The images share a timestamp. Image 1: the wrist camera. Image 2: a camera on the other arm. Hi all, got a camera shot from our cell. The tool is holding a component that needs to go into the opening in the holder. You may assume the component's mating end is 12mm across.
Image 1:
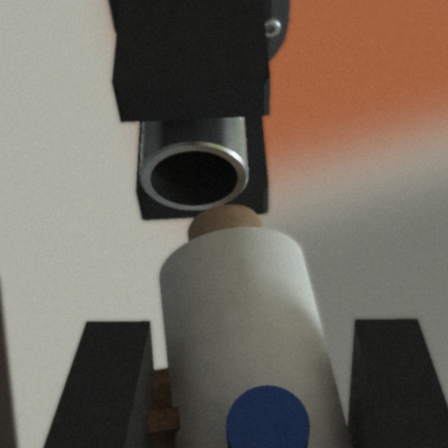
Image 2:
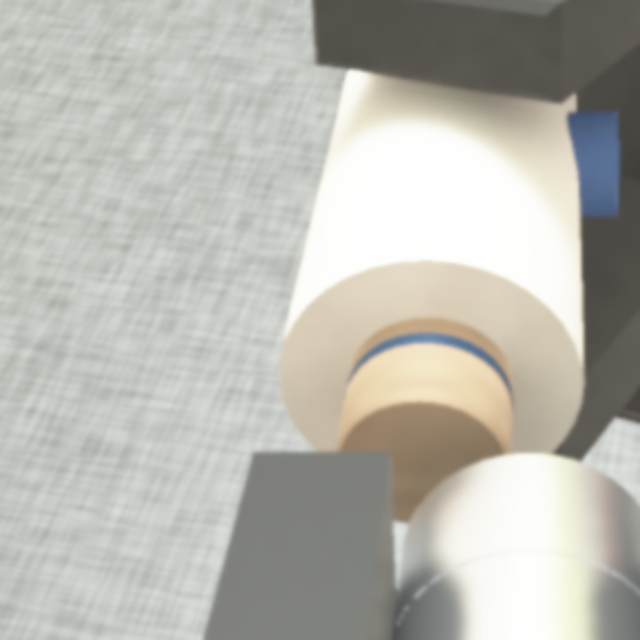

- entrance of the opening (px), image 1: (194, 179)
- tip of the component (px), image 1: (224, 226)
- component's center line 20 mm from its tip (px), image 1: (244, 338)
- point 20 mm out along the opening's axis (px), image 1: (195, 292)
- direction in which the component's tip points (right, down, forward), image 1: [-0.18, -0.75, 0.64]
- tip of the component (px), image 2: (422, 465)
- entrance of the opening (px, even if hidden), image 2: (529, 555)
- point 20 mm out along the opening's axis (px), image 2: (529, 382)
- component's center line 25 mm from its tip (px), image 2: (445, 249)
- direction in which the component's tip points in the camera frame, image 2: [-0.01, 0.48, -0.88]
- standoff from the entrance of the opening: 4.1 mm
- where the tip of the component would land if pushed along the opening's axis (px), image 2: (418, 504)
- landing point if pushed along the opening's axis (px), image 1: (223, 206)
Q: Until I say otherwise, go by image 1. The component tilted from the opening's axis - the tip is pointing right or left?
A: left
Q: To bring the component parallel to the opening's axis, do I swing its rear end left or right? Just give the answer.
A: left
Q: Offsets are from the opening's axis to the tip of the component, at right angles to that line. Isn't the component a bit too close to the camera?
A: No
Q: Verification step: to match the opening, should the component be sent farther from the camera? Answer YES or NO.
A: NO
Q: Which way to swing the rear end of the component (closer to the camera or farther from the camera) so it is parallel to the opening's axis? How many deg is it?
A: 1° farther
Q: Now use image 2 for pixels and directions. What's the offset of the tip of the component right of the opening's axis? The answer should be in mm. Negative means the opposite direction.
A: -7.5
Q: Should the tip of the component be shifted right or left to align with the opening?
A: right
